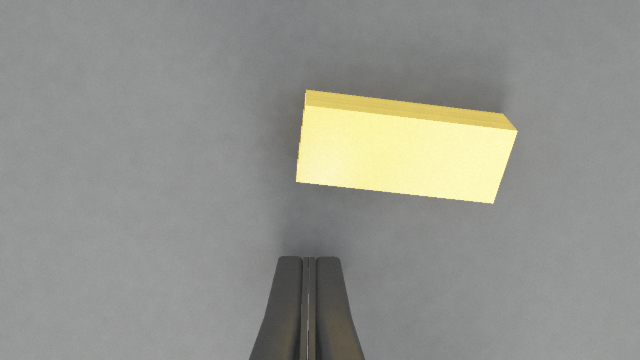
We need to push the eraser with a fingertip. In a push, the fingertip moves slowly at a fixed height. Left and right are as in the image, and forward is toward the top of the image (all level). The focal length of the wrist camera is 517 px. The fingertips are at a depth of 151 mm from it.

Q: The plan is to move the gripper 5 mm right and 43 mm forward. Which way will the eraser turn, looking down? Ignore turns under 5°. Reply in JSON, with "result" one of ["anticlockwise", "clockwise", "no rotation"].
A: {"result": "clockwise"}

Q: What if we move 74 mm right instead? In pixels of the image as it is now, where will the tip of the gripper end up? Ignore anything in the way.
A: (563, 282)

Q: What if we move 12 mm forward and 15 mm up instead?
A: (307, 284)

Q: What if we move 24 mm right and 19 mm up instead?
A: (400, 331)
